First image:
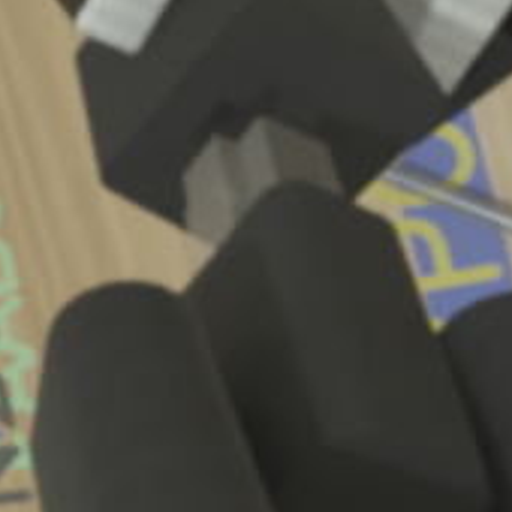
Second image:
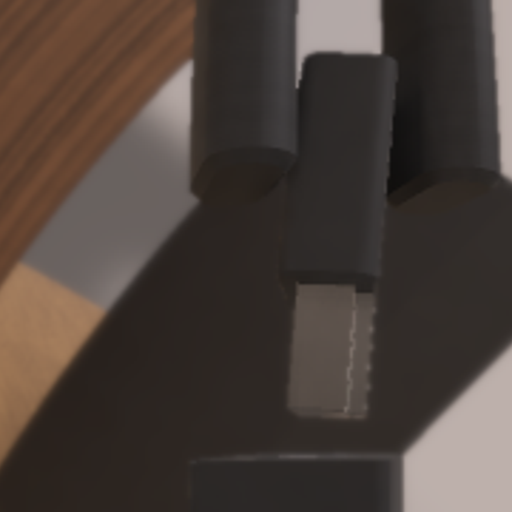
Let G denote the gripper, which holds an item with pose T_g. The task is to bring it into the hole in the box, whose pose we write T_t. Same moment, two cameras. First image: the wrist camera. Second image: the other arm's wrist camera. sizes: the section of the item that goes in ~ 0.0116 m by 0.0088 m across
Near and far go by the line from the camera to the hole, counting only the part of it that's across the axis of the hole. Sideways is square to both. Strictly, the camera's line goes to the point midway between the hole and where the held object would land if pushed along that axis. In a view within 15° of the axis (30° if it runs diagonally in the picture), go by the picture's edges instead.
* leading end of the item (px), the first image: [253, 177]
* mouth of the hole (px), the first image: [252, 147]
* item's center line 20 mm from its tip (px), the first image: [284, 312]
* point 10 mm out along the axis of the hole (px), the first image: [275, 205]
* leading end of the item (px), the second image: [320, 414]
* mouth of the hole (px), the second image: [313, 455]
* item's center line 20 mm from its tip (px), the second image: [332, 255]
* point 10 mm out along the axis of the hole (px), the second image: [314, 373]
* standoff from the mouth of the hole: 5.0 mm
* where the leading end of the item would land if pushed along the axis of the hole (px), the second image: [319, 455]
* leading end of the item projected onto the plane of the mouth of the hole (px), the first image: [242, 149]
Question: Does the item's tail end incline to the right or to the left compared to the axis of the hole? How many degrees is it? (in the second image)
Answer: 3 deg right
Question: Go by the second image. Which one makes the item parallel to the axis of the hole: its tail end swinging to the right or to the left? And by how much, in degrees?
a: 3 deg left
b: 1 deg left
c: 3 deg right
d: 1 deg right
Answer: a
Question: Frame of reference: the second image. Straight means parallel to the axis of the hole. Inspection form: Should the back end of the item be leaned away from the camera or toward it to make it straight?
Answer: The back end should be leaned 2° toward the camera.
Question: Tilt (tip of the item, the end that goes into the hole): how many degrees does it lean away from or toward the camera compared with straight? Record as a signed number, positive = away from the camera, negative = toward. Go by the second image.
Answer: -2°
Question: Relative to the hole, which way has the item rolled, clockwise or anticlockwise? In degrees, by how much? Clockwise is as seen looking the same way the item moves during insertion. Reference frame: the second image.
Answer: 6 deg anticlockwise
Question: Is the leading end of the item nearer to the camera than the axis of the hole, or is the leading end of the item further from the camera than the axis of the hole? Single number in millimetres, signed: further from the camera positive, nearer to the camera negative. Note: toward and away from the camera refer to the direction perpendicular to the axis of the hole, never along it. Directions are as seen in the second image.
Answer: 0.5
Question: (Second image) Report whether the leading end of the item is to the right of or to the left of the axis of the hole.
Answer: right
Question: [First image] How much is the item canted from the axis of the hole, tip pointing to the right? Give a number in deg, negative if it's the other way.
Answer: 4
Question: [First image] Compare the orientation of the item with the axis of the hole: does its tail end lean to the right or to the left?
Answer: left
